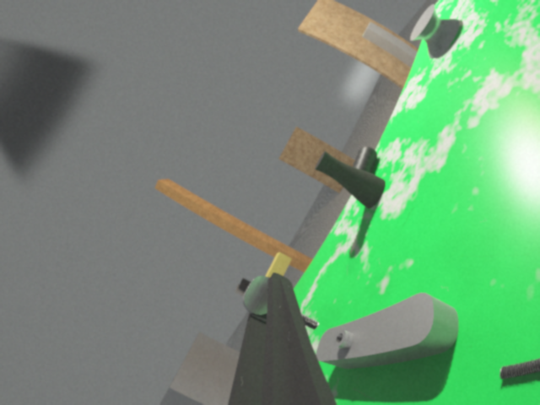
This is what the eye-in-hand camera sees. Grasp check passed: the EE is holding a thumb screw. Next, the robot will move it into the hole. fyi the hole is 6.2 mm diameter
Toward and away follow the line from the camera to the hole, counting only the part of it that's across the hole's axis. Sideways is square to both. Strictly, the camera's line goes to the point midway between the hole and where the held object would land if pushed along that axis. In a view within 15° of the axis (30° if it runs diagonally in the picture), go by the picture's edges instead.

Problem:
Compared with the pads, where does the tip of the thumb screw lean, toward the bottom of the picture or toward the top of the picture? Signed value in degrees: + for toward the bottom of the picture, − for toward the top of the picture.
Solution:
5
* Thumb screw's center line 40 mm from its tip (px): (251, 289)
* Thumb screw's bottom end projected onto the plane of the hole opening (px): (341, 335)
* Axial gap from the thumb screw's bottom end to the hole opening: 16.8 mm
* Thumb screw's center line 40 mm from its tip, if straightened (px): (247, 294)
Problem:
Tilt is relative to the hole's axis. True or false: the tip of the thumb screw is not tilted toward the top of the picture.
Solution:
True
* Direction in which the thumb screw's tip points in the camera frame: [0.83, 0.55, 0.00]
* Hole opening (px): (339, 338)
